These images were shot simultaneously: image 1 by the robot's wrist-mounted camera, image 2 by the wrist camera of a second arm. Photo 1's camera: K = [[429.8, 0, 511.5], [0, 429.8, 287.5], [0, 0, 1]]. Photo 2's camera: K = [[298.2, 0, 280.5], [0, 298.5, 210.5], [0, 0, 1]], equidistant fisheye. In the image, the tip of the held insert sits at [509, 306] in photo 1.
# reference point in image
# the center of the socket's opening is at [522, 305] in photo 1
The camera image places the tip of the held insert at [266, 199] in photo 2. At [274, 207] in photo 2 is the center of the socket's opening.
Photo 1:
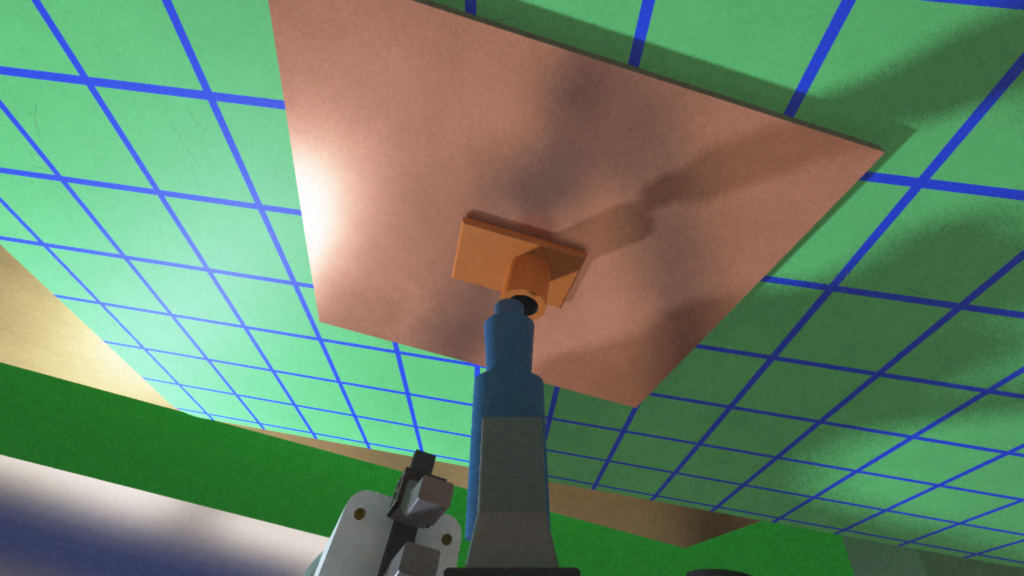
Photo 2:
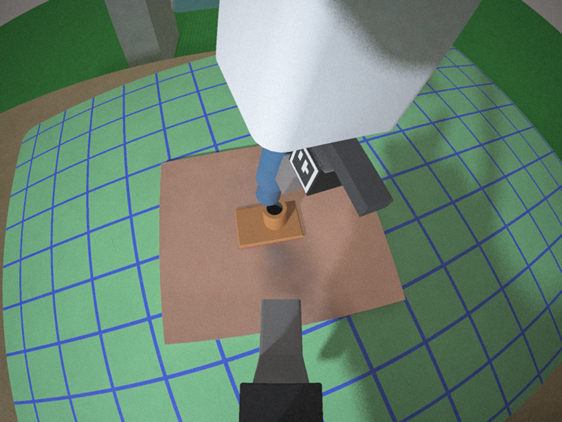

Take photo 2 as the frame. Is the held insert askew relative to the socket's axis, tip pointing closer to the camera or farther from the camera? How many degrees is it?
farther, 3.4°
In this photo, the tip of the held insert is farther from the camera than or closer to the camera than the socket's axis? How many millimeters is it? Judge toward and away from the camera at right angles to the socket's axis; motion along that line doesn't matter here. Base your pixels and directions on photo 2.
farther, 3.3 mm
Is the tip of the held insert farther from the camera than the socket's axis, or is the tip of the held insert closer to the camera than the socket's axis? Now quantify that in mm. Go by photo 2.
farther, 3.3 mm
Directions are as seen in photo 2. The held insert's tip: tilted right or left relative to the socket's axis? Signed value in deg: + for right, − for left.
-10.9
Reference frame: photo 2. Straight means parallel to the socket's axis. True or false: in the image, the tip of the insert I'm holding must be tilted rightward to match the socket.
True
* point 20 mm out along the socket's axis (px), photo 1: [513, 354]
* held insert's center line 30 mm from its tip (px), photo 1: [508, 396]
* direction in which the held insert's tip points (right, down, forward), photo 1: [0.00, -0.79, 0.61]
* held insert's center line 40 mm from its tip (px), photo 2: [277, 164]
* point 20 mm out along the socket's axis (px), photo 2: [273, 191]
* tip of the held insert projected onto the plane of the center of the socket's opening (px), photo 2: [266, 204]
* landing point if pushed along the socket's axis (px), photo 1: [511, 294]
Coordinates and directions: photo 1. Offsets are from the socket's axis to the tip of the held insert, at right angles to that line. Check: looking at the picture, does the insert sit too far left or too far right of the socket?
Too far left
